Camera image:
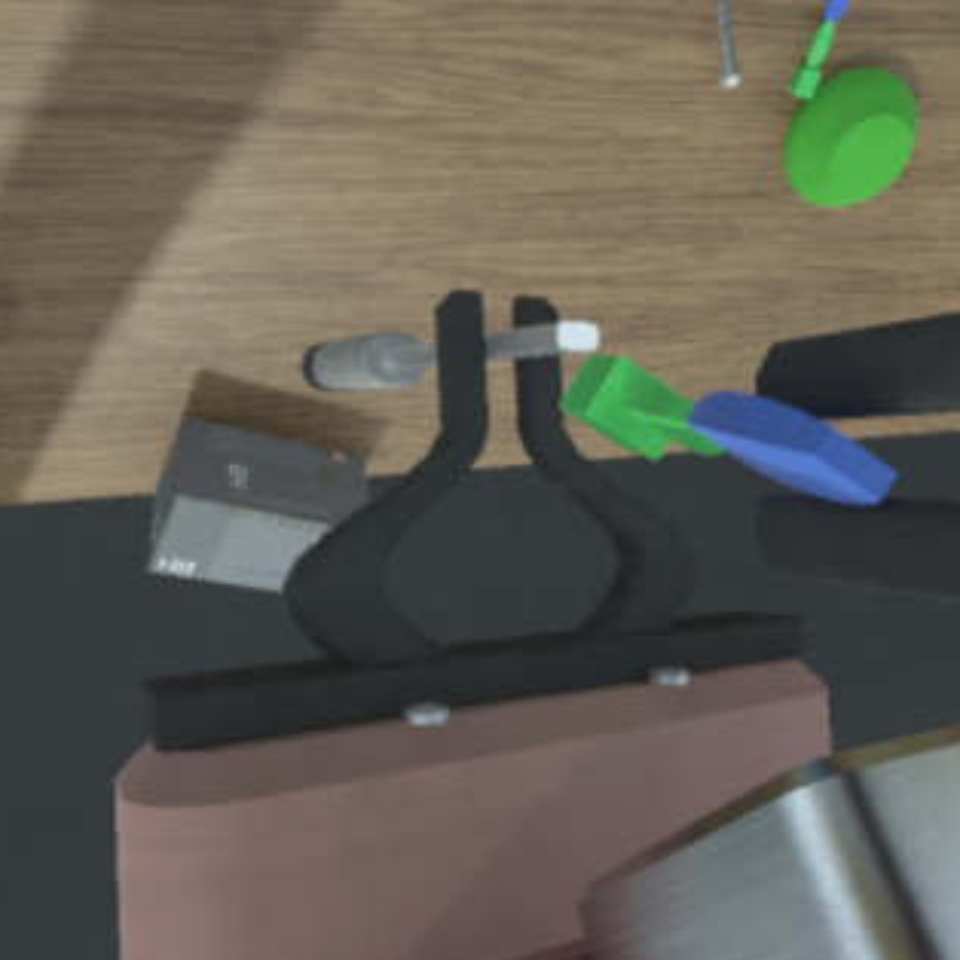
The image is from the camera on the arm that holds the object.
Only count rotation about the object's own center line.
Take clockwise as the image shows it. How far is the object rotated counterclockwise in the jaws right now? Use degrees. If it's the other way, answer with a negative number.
-31
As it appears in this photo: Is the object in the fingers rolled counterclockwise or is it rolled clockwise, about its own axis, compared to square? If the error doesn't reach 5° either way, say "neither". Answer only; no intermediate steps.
Clockwise
